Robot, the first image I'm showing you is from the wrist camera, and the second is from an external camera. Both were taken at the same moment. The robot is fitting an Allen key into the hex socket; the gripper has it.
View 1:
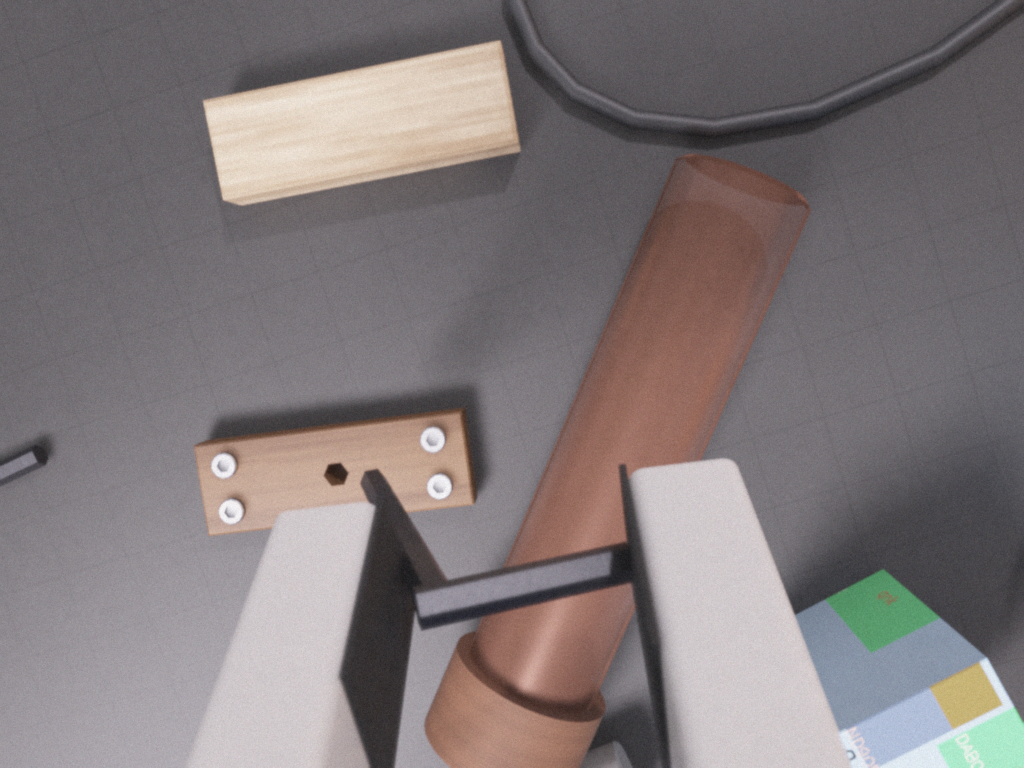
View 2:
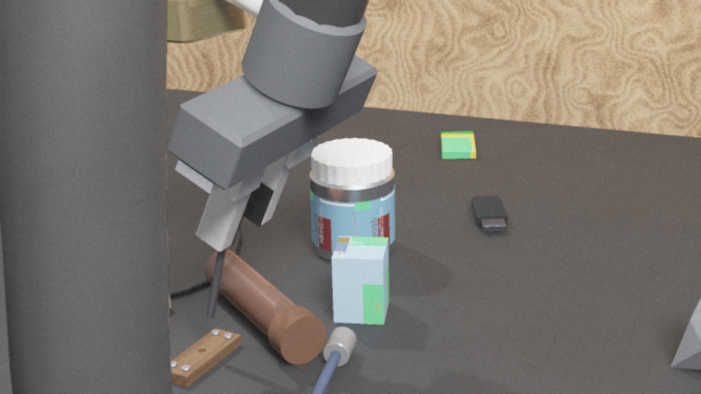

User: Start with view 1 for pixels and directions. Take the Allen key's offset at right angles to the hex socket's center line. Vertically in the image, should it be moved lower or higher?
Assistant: Lower
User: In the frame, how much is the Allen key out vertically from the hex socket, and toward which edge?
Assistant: 2.1 mm, toward the top edge
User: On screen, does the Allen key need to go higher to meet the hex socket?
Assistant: No
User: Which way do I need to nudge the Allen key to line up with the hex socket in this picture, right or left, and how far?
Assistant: Left, 9.9 mm
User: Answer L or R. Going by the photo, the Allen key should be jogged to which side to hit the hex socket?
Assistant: L
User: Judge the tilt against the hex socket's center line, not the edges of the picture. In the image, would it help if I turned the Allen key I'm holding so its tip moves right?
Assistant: Yes
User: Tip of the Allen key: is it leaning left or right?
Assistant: Left.
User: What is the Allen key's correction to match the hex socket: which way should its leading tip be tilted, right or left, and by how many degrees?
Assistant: Right, 19 degrees
